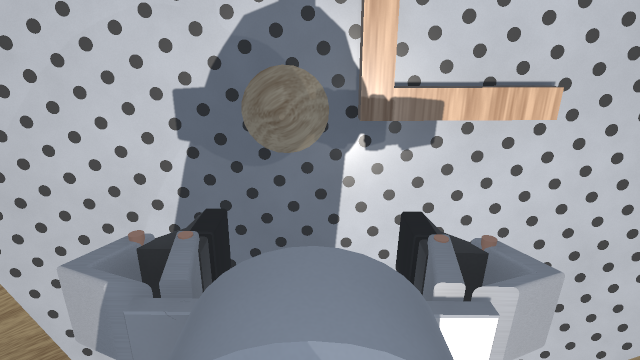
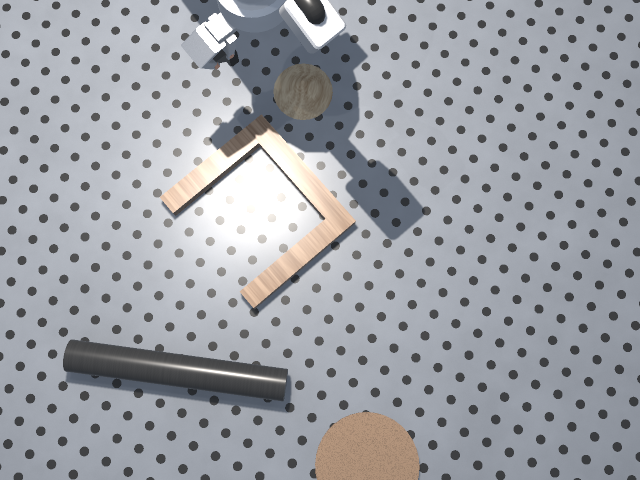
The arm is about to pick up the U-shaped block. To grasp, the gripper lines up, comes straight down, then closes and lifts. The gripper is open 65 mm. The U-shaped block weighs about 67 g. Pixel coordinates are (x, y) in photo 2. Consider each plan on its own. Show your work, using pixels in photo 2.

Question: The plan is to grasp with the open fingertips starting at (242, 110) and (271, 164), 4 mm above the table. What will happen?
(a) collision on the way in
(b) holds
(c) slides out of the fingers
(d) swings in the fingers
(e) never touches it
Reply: Way in: a finger hits the U-shaped block at (274, 160).
Answer: a

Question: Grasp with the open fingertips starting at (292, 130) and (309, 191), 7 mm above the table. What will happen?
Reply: Way in: a finger hits the U-shaped block at (302, 192).
Answer: A finger hits the U-shaped block on the way in.

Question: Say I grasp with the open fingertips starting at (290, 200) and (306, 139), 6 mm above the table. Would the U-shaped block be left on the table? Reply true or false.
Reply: Way in: clear.
The fingers overlap it by 8 mm from their tips.
Width at the pads: 41 mm
Once gripped, the pads press on it head-on.
Weight: about 67 g
Center of mass: (269, 200), 41 mm horizontally from the middle of where it's gripped
The pads can hold that.
Answer: false

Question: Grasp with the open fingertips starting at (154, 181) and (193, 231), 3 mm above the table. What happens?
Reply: Way in: clear.
The fingers overlap it by 11 mm from their tips.
Width at the pads: 21 mm
Once gripped, the pads press on it head-on.
Weight: about 67 g
Center of mass: (269, 200), 96 mm horizontally from the middle of where it's gripped
The pads can hold that.
Answer: It's held firmly, and lifts cleanly.

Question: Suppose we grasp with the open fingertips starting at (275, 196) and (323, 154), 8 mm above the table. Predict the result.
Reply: Way in: clear.
The fingers overlap it by 7 mm from their tips.
Width at the pads: 21 mm
Once gripped, the pads press on it head-on.
Weight: about 67 g
Center of mass: (269, 200), 41 mm horizontally from the middle of where it's gripped
The pads can hold that.
Answer: It's held firmly, and lifts cleanly.

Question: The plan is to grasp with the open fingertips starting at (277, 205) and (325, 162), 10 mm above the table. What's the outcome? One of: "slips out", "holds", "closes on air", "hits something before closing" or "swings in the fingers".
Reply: Way in: clear.
The fingers overlap it by 4 mm from their tips.
Width at the pads: 21 mm
Once gripped, the pads press on it head-on.
Weight: about 67 g
Center of mass: (269, 200), 41 mm horizontally from the middle of where it's gripped
The pads can hold that.
Answer: holds
